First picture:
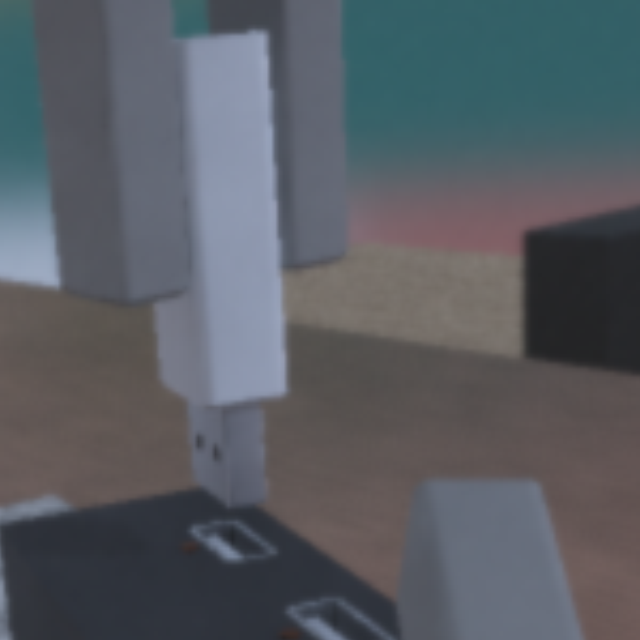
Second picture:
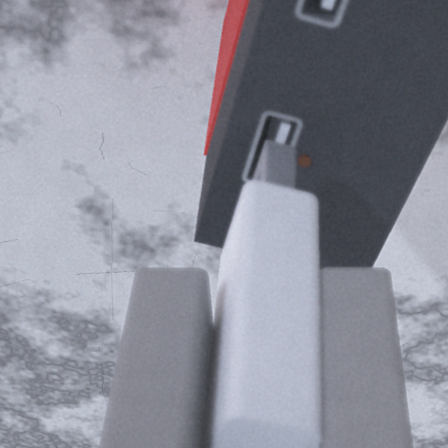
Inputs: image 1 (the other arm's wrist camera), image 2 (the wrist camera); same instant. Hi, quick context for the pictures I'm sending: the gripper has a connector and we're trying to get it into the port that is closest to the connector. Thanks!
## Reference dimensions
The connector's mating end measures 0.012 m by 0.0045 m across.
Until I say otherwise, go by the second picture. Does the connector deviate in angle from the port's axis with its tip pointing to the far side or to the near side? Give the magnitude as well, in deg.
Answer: 0°
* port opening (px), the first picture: [232, 540]
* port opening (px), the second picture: [271, 151]
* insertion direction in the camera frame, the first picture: [0.08, 0.95, 0.31]
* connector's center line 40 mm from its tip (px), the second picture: [259, 392]
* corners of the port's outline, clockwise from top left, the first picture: [194, 529], [231, 522], [272, 553], [232, 560]
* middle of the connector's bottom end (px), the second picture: [270, 174]
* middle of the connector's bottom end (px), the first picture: [229, 491]
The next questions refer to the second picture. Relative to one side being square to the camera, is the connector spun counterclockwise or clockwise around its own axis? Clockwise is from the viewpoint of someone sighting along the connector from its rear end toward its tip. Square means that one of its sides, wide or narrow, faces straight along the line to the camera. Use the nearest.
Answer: clockwise
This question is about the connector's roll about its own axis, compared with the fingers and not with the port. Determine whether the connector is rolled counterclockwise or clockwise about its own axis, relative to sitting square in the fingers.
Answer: clockwise
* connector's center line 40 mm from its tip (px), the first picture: [204, 132]
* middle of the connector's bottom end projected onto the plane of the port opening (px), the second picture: [271, 150]
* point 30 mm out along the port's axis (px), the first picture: [214, 283]
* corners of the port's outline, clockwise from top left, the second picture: [266, 114], [298, 122], [275, 186], [245, 178]
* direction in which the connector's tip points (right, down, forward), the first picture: [0.08, 0.95, 0.32]
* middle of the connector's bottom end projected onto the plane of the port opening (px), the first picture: [232, 541]
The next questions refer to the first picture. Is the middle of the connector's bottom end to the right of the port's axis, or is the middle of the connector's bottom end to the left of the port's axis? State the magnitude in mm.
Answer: 0 mm
